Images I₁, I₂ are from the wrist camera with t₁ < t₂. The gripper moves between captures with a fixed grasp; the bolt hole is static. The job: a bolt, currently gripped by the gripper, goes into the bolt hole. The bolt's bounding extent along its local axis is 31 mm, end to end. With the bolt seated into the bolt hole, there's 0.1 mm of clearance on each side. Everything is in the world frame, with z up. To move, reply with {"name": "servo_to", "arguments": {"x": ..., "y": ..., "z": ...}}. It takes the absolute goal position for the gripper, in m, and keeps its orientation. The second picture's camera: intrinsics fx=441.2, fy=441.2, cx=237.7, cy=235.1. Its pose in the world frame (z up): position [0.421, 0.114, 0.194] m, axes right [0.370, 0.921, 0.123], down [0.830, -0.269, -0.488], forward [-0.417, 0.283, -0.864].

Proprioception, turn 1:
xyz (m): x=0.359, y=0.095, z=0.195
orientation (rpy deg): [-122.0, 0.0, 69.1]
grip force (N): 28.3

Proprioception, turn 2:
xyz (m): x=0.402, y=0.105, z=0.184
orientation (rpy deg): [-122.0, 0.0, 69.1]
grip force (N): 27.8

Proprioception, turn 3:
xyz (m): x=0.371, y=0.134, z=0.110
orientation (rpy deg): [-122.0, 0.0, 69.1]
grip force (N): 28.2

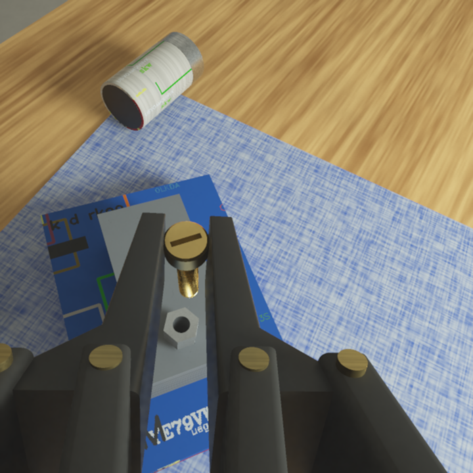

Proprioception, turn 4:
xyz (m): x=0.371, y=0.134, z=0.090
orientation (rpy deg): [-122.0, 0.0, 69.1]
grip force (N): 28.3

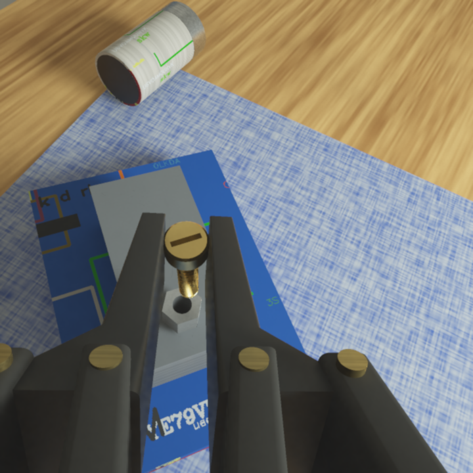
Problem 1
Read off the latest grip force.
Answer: 28.3 N
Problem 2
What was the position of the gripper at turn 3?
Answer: x=0.371, y=0.134, z=0.110
